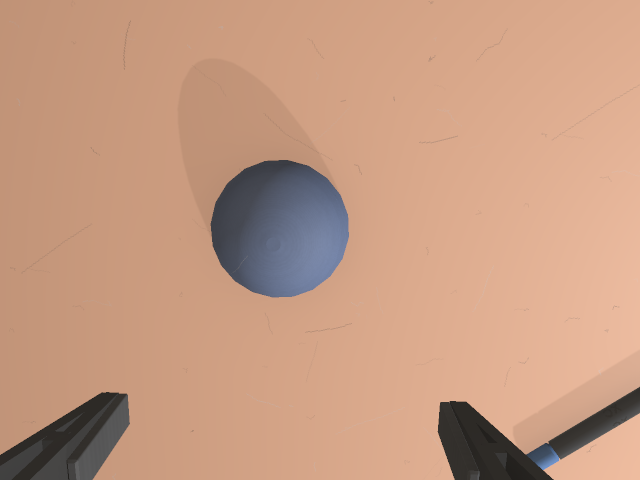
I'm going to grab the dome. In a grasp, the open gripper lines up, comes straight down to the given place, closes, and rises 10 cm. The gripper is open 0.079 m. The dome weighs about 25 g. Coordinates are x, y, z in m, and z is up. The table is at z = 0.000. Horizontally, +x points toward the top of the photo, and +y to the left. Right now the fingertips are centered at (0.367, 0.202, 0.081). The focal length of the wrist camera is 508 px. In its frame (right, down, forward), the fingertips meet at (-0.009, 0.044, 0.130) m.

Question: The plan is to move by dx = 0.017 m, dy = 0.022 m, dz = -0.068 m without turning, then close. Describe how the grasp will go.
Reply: It slips out as the fingers close.

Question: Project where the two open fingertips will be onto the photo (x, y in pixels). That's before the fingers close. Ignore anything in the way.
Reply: (135, 271) and (343, 276)

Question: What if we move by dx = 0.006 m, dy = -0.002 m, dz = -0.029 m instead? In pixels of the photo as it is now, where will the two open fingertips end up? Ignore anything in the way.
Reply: (169, 338) and (425, 344)

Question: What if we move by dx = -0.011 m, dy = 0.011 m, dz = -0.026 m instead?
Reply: (129, 396) and (383, 402)
